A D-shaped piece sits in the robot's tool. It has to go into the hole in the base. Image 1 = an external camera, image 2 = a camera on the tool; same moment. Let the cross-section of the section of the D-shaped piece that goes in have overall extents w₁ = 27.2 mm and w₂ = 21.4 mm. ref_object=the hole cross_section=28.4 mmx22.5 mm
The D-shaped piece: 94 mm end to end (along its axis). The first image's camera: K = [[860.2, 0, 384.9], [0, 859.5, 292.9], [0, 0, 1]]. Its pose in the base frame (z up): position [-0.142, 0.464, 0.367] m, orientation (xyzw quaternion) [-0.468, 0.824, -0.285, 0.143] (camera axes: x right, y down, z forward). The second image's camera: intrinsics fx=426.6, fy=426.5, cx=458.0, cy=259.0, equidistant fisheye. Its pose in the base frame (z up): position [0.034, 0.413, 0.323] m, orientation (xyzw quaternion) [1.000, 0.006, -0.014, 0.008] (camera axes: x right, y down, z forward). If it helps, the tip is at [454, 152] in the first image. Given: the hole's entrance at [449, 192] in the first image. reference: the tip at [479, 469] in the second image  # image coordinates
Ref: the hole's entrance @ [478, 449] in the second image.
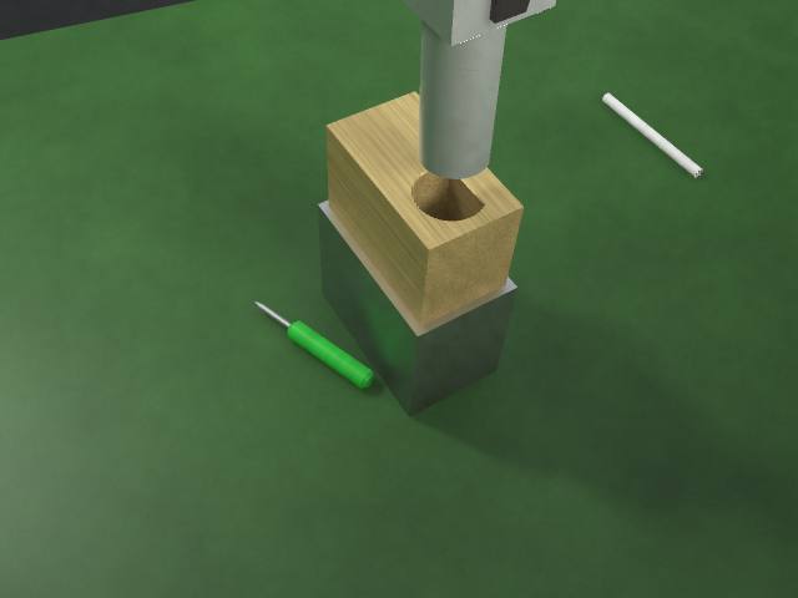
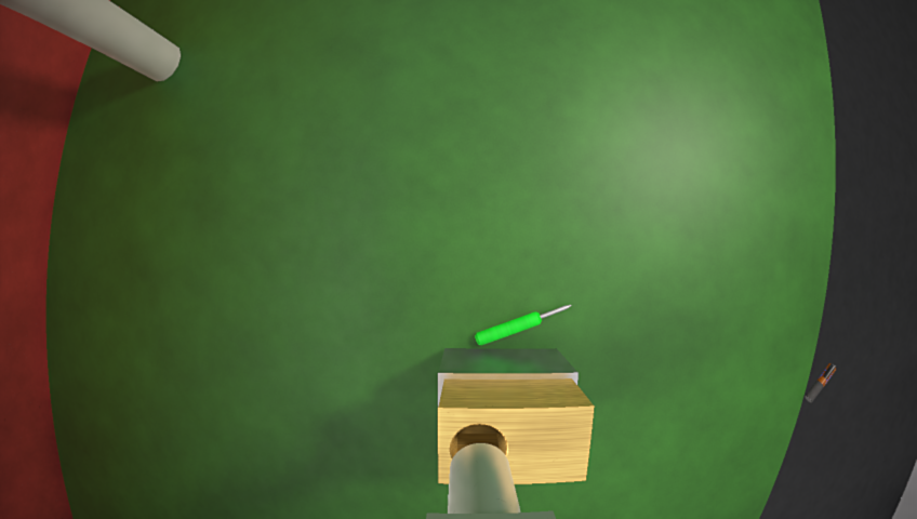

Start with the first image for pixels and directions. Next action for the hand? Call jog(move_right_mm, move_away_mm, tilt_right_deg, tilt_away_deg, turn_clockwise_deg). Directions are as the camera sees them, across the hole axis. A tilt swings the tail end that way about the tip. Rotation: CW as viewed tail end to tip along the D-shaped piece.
jog(0.1, 0.1, 2, 0, 0)
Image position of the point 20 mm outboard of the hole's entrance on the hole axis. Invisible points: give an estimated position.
[454, 155]
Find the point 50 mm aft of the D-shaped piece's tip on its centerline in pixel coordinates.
[463, 38]
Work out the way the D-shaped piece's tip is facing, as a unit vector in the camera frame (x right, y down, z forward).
[0.00, 0.61, 0.79]
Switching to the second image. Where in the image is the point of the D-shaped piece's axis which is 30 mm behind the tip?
[482, 503]
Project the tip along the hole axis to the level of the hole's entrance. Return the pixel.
[478, 449]
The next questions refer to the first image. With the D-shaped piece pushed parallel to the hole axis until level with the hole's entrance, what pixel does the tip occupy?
[449, 192]
